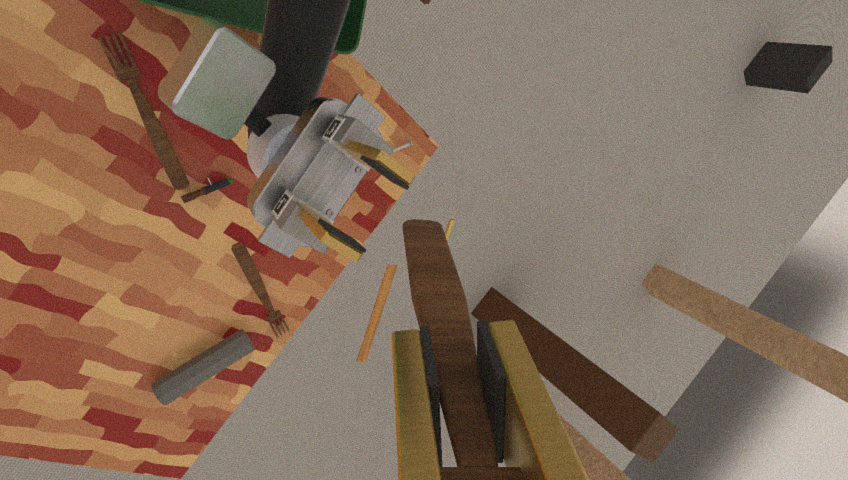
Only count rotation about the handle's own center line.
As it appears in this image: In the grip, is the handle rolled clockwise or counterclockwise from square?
Clockwise
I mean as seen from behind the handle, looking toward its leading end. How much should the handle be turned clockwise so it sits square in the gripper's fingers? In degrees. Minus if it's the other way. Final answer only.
-9
